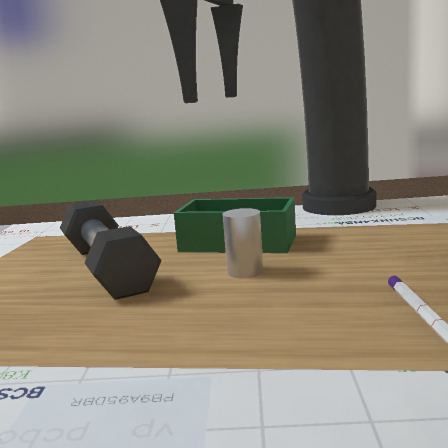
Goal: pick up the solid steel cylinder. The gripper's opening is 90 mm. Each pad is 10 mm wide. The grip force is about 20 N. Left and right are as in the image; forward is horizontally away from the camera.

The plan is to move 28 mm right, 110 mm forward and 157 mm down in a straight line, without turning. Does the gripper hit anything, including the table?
Yes.
